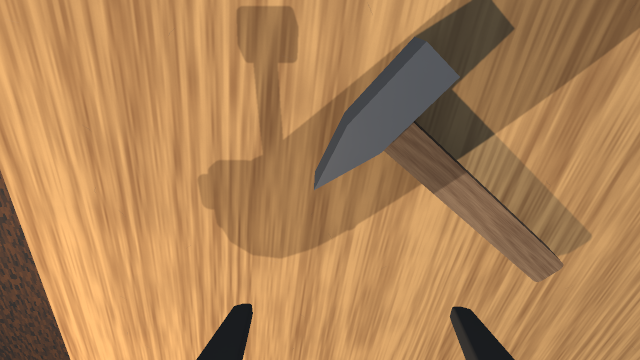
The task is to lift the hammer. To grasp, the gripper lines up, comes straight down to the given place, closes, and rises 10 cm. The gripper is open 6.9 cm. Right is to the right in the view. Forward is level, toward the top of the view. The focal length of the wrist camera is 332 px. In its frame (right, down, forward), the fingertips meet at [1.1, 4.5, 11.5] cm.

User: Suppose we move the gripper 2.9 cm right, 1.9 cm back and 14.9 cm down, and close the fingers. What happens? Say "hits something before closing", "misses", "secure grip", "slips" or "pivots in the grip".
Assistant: hits something before closing

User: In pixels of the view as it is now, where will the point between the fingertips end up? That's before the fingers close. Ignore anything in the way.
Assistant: [374, 170]

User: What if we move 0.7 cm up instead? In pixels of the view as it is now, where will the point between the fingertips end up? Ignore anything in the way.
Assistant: [352, 326]

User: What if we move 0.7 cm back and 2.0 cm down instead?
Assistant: [347, 283]

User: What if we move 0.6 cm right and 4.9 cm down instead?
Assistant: [356, 226]

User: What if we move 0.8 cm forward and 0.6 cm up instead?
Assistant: [353, 309]

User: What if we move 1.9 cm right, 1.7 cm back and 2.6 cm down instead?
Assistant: [388, 290]

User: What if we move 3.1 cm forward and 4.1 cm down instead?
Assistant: [347, 176]
